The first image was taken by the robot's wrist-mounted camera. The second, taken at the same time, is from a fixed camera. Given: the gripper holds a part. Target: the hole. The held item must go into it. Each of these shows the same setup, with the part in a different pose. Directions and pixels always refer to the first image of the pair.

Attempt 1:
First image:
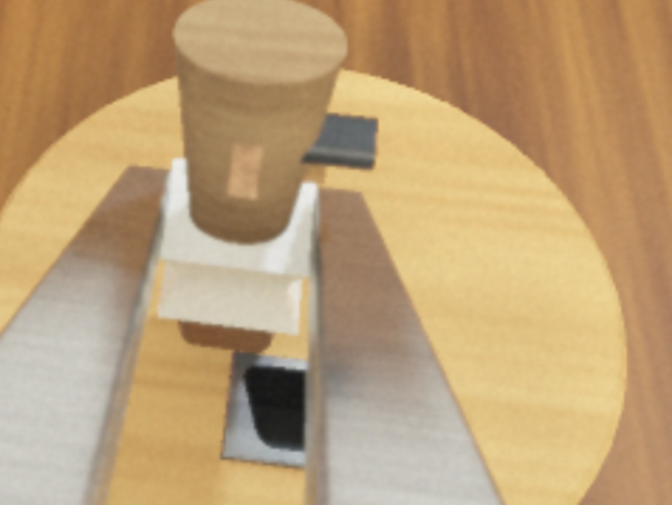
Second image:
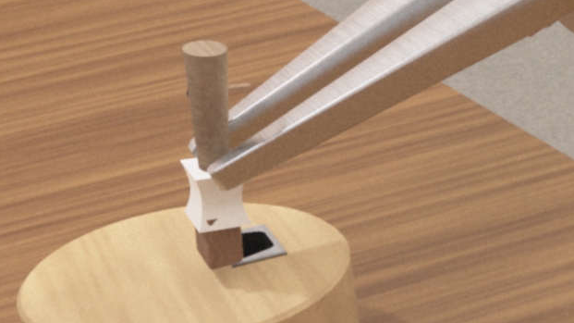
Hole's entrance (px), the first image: [311, 411]

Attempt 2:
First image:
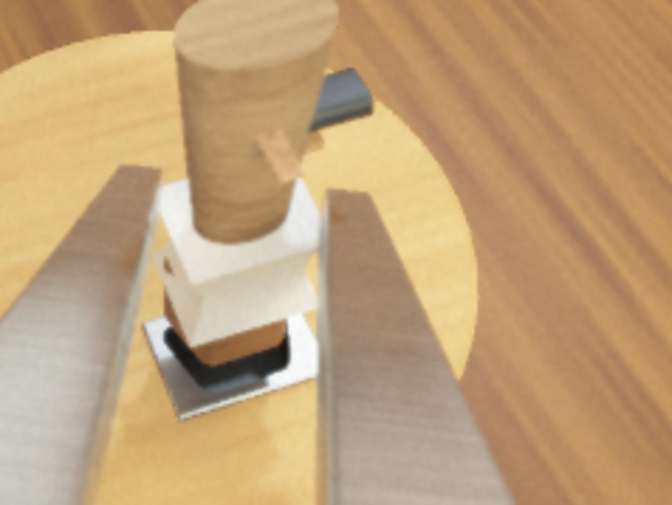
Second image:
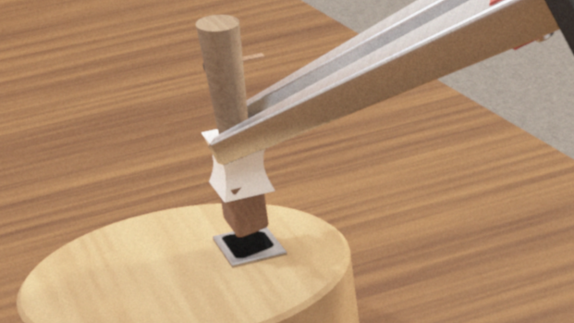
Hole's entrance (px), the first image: [234, 345]

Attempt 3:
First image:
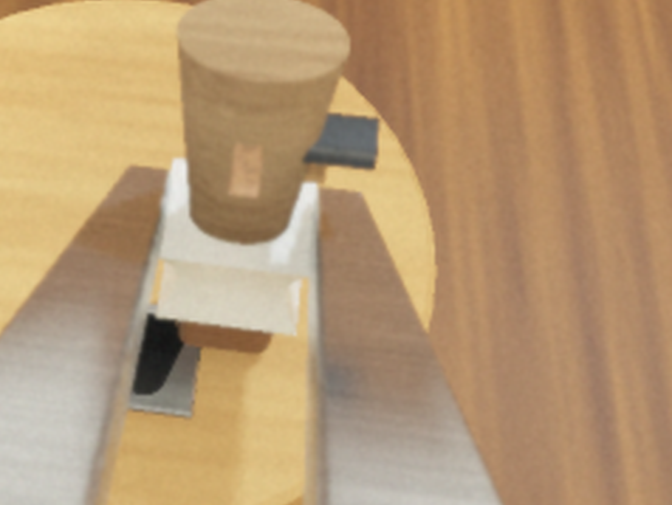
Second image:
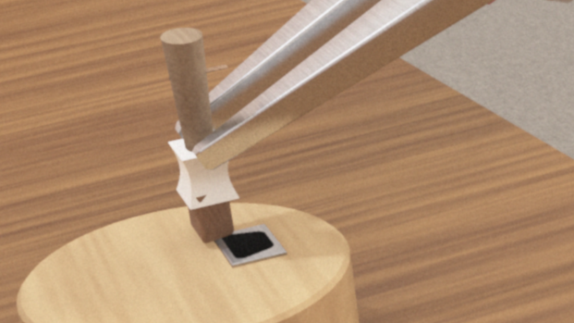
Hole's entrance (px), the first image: [117, 349]

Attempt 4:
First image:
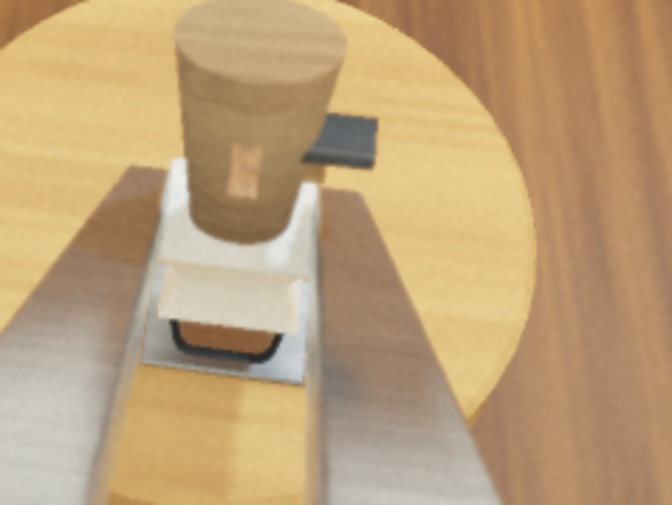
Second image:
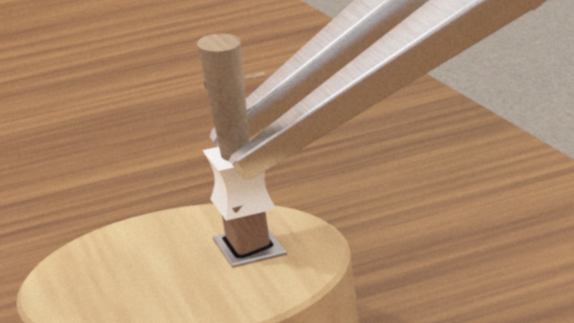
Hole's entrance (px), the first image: [227, 319]

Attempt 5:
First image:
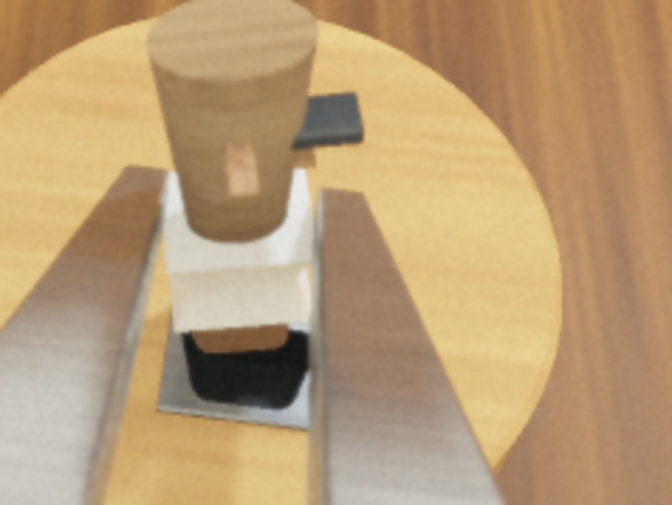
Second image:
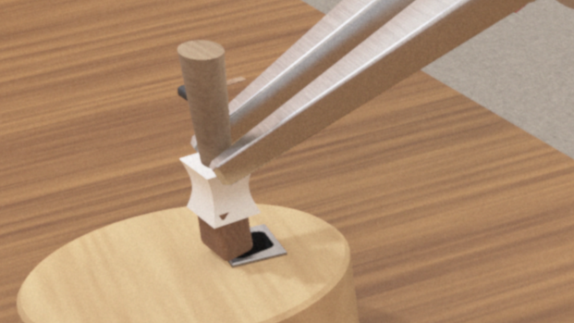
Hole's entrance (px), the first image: [246, 364]

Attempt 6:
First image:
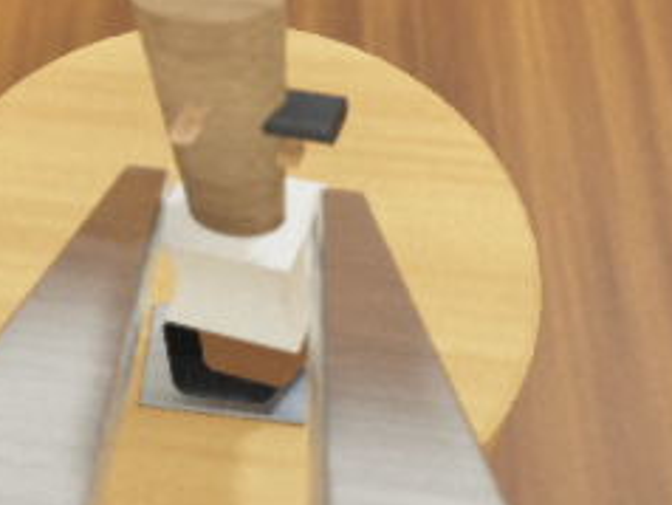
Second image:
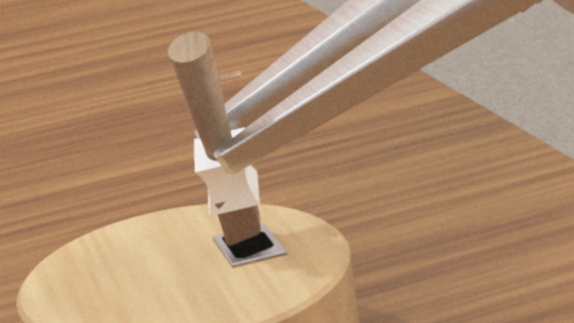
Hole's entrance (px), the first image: [226, 359]
